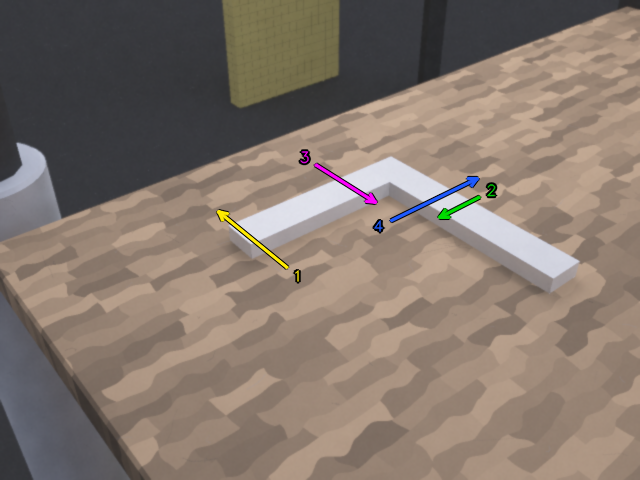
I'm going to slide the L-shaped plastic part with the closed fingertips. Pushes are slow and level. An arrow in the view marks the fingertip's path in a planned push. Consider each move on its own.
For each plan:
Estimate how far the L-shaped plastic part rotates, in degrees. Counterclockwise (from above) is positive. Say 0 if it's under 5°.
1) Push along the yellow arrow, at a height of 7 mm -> -22
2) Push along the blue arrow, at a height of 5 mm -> 0
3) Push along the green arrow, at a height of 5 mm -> -8
